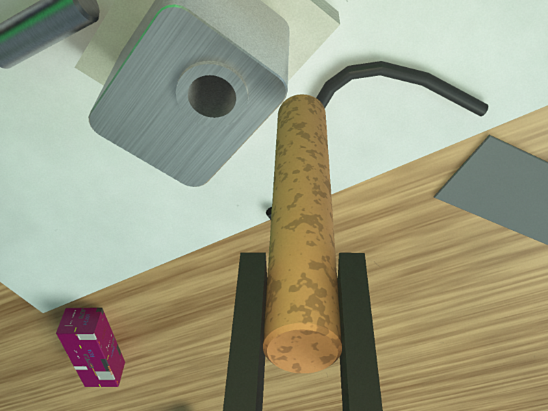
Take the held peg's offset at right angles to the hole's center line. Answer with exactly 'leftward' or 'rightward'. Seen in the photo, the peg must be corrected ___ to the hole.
leftward

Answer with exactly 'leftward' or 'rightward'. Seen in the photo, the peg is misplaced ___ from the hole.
rightward

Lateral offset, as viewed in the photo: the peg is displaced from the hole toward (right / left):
Right

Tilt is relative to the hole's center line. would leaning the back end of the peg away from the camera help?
yes

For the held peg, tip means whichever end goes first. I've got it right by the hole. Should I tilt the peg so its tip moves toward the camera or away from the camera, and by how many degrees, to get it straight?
Tip toward the camera, 3°
